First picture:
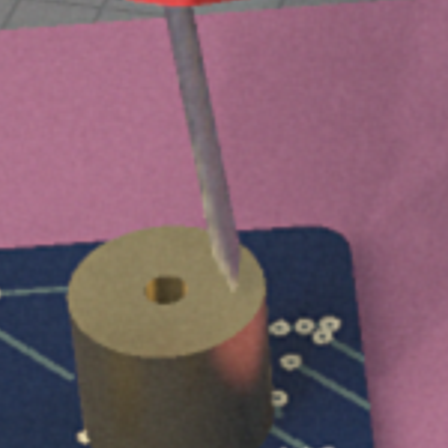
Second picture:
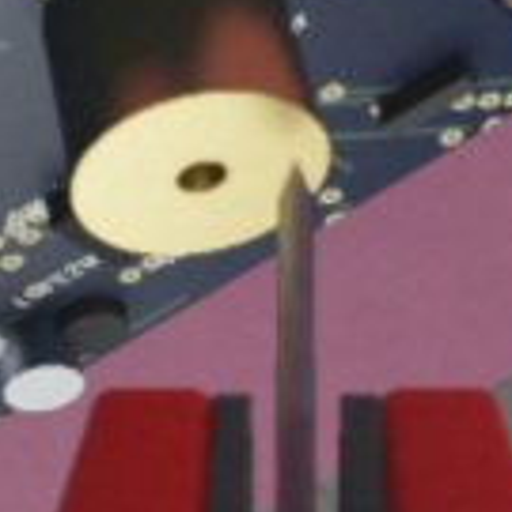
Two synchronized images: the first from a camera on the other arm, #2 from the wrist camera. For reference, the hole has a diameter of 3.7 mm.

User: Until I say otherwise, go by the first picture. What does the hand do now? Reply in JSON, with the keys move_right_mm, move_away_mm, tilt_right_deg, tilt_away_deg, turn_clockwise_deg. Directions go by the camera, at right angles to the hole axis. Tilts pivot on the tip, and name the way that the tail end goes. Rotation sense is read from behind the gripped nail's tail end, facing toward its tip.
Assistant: {"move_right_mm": -5.8, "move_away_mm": 2.3, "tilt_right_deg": 5, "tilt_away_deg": -13, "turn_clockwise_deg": 0}

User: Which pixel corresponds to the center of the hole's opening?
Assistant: (165, 289)

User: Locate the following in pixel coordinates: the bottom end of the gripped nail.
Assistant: (234, 290)

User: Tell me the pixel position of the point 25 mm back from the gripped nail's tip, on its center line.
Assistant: (181, 25)

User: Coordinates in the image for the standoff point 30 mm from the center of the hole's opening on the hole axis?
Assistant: (137, 9)

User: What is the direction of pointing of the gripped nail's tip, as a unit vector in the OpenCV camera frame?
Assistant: [0.19, 0.90, 0.38]

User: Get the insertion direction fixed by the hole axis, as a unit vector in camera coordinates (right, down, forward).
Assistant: [0.09, 0.80, 0.59]

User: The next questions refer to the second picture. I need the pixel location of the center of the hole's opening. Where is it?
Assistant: (202, 177)

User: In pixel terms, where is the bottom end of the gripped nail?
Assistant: (295, 160)

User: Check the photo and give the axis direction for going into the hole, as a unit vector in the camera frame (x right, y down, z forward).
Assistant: [-0.21, -0.76, 0.62]

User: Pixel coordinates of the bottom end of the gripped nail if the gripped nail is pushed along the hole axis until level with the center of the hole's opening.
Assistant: (291, 146)

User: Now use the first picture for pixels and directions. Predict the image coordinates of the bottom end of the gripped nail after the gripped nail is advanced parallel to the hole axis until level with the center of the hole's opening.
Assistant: (235, 301)
